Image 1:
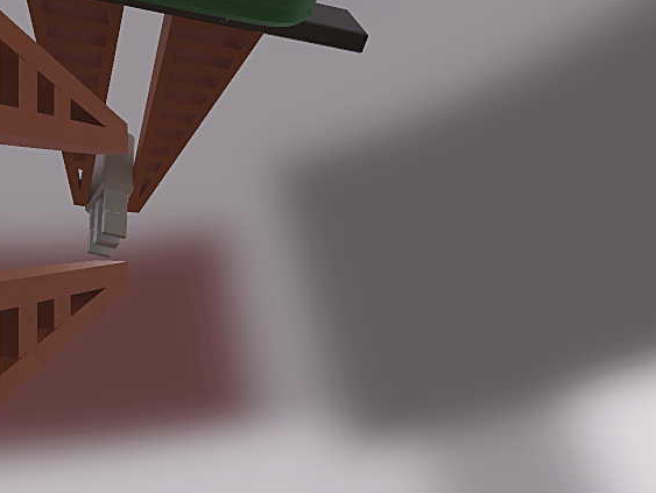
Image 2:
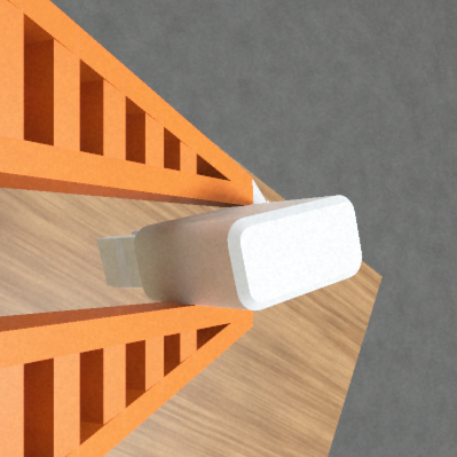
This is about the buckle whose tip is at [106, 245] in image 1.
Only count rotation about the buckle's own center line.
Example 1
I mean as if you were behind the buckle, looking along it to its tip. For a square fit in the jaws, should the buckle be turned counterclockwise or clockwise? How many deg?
13.0° clockwise
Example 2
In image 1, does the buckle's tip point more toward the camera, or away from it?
Toward
